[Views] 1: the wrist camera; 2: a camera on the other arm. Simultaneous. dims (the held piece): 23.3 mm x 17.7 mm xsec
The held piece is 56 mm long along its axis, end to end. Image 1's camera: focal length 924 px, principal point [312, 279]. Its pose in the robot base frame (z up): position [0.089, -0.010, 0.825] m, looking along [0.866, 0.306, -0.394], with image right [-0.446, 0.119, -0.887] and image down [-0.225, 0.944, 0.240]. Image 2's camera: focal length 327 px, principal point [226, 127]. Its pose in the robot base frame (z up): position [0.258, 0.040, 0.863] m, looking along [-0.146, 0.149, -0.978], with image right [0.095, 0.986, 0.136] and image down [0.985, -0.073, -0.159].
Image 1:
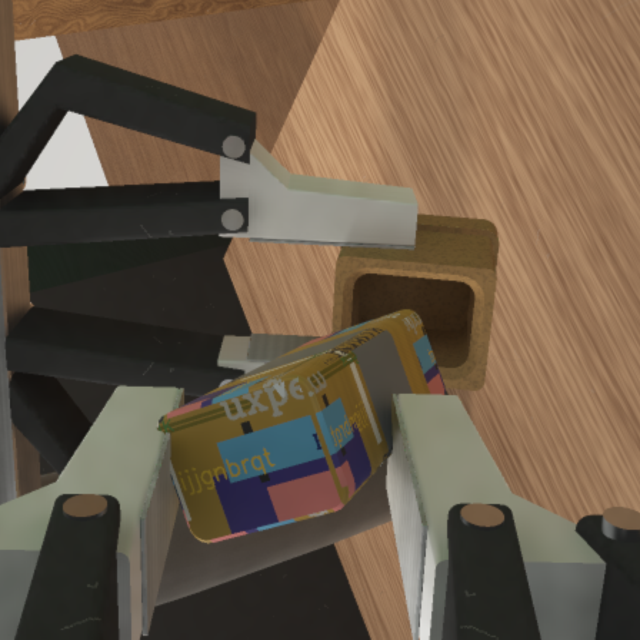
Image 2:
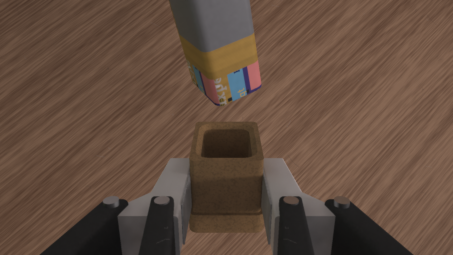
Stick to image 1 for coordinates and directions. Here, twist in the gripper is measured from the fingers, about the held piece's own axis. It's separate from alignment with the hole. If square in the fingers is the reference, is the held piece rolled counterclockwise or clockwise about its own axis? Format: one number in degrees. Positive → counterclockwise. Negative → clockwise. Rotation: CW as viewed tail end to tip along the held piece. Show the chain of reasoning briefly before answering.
Across its tip, its midline runs from [359, 327] to [389, 412]
Square in the fingers, that would run from [376, 325] to [372, 414]
So it's rolled about 23° counterclockwise
Answer: 23

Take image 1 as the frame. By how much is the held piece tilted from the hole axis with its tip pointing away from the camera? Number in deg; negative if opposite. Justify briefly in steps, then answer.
Tip at [374, 370]
50 mm back along its center line: [266, 448]
If it were straight, that would be at [343, 528]
The difference has a component of 56.1 px towards the camera
At about 6.61 px/mm, that's 56.1 / 6.61 = 8.5 mm
Its tail end leans asin(8.5 / 50) = 10° that way, so its tip points away from the camera
Answer: 10

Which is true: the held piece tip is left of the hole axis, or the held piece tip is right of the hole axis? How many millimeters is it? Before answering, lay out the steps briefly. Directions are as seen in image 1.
Tip at [374, 370], hole at [410, 324]
Gap along the axis ≈ 24.6 mm
Pushed straight in, it lands at [384, 320]
Its miss has a component of 27.0 px left
Scale that way ≈ 4.87 px/mm
Offset = 27.0 / 4.87 = 5.5 mm
Answer: Left, 5.5 mm

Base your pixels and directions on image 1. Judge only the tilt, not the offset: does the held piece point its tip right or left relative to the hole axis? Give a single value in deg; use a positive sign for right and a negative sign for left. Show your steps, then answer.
Tip at [374, 370]
50 mm back along its center line: [266, 448]
If it were straight, that would be at [343, 528]
The difference has a component of 88.3 px left
At about 7.61 px/mm, that's 88.3 / 7.61 = 11.6 mm
Its tail end leans asin(11.6 / 50) = 13° that way, so its tip points right
Answer: 13

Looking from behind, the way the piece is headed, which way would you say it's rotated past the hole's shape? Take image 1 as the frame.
Counterclockwise.

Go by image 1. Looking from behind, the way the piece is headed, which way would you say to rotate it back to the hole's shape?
Clockwise.
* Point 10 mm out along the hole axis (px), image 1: [408, 343]
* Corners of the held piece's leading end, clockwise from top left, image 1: [306, 345], [414, 308], [446, 396], [335, 428]
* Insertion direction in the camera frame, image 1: [0.14, -0.32, 0.94]
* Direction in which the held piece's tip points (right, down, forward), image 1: [0.35, -0.11, 0.93]
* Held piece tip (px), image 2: [225, 84]
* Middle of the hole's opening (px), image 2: [226, 138]
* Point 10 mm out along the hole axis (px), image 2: [226, 116]
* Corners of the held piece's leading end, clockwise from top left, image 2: [192, 81], [231, 64], [262, 87], [219, 107]
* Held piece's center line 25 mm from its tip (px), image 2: [210, 14]
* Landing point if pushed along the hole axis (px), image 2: [225, 145]
